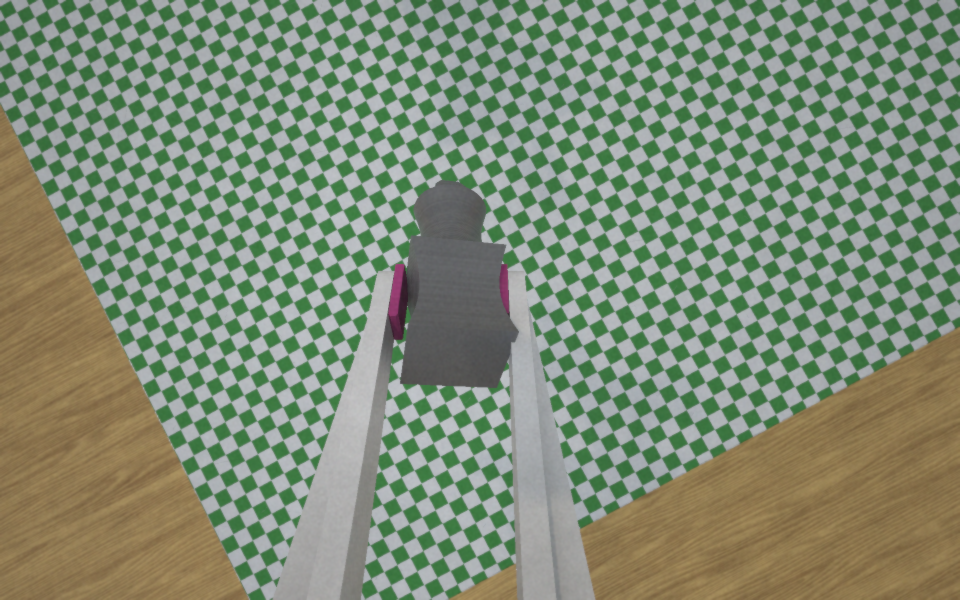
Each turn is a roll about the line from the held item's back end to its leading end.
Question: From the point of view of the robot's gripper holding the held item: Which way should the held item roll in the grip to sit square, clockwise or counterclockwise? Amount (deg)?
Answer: 11° counterclockwise
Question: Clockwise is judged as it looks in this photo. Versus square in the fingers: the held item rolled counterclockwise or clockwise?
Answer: clockwise
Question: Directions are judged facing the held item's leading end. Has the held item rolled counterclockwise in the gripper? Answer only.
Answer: yes
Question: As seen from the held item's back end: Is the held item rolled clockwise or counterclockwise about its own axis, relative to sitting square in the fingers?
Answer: clockwise
